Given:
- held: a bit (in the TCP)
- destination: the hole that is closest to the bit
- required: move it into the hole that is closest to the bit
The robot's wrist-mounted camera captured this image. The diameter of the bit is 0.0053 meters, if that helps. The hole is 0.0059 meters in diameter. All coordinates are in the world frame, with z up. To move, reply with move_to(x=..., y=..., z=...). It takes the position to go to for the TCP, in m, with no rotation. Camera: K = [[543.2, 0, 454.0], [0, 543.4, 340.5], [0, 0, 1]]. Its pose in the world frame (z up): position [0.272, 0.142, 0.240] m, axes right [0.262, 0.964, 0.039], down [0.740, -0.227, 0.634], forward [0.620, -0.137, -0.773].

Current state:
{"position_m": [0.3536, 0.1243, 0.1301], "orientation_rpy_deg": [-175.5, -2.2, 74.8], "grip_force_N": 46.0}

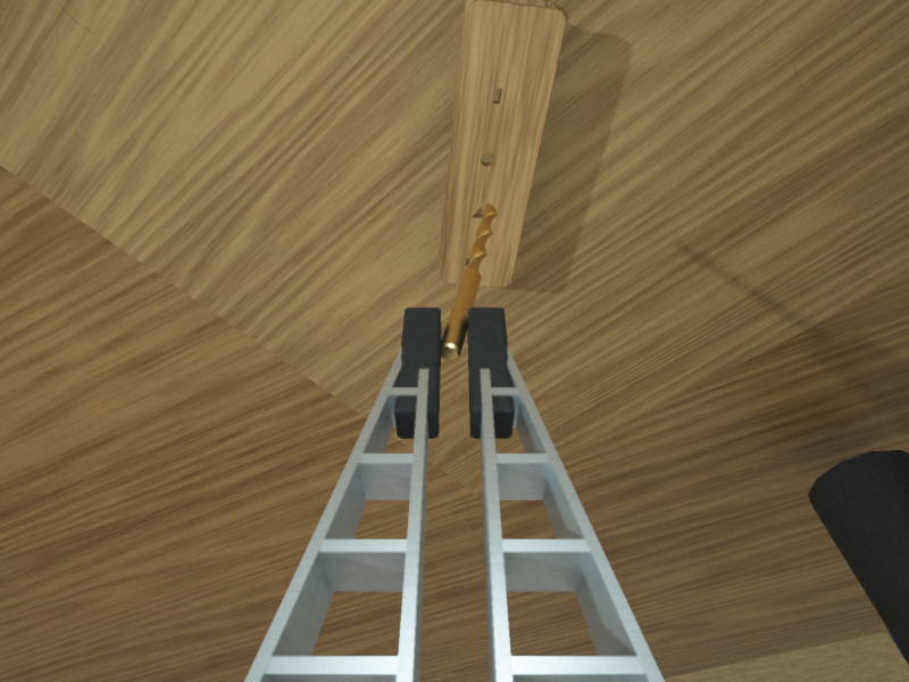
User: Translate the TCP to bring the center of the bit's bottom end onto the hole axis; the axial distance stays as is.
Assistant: move_to(x=0.3542, y=0.1269, z=0.1301)
